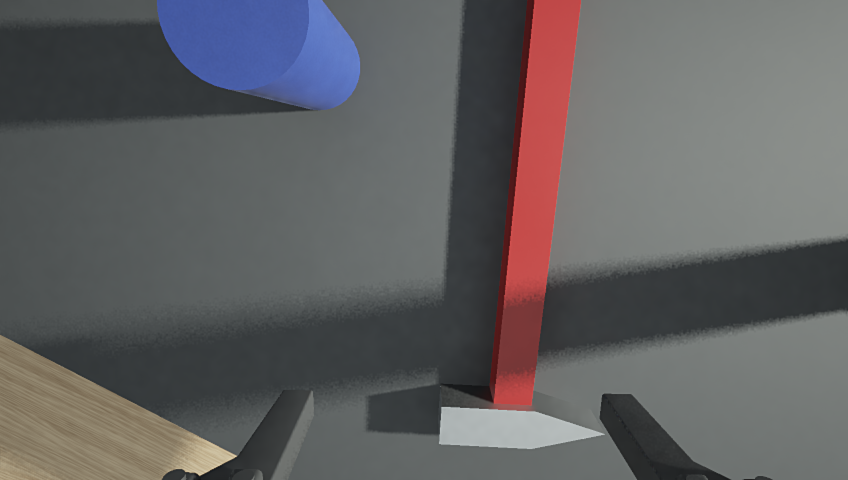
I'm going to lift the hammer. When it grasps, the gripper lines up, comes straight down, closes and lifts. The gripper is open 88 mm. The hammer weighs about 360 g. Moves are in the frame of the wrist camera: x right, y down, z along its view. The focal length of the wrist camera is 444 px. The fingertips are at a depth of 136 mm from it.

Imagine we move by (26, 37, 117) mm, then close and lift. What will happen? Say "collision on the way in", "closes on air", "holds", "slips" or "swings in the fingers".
holds
